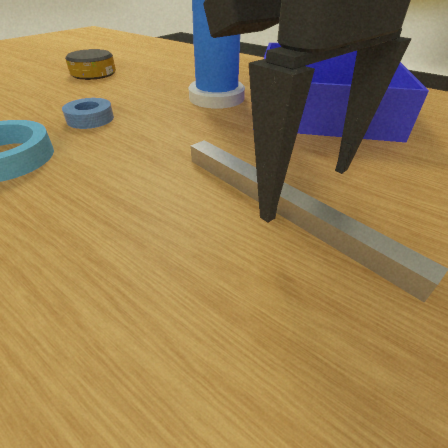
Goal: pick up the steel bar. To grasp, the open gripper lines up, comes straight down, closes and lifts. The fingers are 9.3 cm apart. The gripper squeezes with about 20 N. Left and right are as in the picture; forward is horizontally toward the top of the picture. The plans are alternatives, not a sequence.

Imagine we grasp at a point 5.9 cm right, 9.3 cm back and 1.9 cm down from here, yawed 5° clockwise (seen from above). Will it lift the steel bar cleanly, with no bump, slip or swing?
No

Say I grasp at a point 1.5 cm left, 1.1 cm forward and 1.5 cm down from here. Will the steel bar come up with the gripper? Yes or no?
Yes

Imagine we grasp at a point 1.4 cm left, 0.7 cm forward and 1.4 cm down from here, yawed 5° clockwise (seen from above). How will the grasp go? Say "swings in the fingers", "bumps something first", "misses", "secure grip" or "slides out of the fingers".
secure grip

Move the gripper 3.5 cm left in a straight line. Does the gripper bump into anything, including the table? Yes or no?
No

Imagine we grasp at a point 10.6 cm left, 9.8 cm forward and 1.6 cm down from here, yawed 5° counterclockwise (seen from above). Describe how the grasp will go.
It swings in the fingers, since they grip too far from its center of mass.

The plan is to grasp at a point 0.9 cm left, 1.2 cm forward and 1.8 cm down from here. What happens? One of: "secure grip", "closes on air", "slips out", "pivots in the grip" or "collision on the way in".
secure grip

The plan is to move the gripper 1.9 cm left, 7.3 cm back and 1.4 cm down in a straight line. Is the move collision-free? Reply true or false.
false

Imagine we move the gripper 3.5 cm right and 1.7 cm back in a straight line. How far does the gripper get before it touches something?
All the way

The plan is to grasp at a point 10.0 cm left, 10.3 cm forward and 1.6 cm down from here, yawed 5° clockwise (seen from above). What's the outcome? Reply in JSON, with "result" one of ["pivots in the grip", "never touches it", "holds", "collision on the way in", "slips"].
{"result": "pivots in the grip"}
